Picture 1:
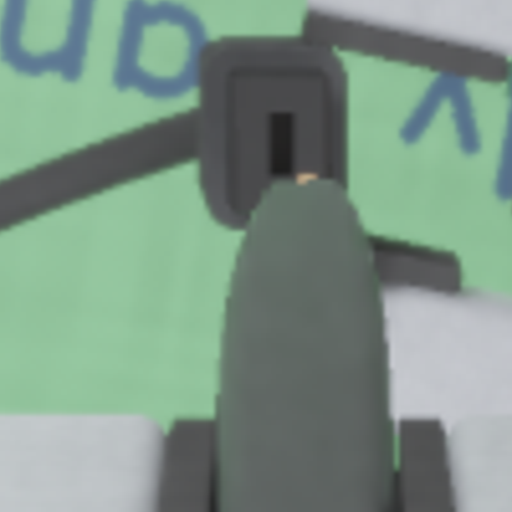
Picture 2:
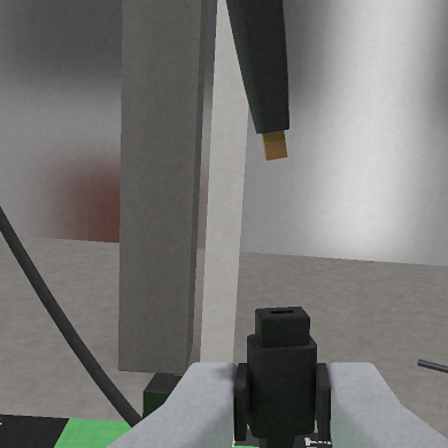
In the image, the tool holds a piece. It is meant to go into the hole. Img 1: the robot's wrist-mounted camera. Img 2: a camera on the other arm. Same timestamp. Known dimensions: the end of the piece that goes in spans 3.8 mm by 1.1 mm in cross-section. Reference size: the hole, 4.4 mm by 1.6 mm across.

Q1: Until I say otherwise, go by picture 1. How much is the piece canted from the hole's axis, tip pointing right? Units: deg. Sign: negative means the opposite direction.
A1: 4
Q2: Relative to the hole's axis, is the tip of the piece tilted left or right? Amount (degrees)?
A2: Right, 4 degrees
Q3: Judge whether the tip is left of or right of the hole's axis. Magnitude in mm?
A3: Left, 0.1 mm
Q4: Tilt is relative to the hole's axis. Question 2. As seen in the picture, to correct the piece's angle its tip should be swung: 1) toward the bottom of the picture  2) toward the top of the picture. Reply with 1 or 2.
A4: 1
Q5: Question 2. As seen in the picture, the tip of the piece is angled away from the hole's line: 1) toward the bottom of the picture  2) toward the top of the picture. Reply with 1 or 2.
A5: 2
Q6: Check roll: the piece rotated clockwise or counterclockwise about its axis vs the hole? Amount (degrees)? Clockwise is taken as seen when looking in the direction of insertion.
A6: Counterclockwise, 3 degrees
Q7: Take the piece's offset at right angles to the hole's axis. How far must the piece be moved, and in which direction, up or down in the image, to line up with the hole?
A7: 1.5 mm up
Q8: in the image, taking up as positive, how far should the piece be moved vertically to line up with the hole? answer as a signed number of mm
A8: +1.5 mm
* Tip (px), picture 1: [307, 206]
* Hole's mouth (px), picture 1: [281, 144]
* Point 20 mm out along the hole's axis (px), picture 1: [299, 168]
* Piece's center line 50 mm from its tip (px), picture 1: [307, 473]
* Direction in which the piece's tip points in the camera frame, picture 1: [-0.02, -0.26, 0.97]
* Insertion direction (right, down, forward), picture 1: [-0.09, -0.11, 0.99]
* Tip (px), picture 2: [276, 158]
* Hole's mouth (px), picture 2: [282, 312]
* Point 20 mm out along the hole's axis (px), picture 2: [284, 207]
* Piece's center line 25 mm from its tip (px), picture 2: [255, 10]
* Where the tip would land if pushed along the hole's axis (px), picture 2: [274, 312]
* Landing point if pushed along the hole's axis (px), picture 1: [279, 167]
